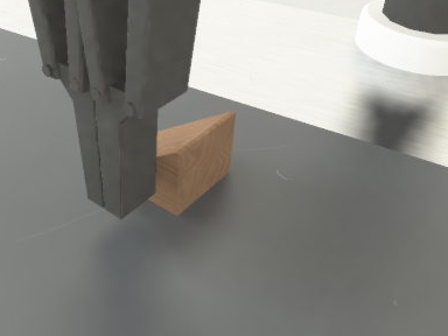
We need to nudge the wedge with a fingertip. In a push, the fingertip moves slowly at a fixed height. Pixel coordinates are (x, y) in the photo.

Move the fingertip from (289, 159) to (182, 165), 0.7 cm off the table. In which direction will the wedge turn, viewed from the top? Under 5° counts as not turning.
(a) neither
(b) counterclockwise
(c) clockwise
b
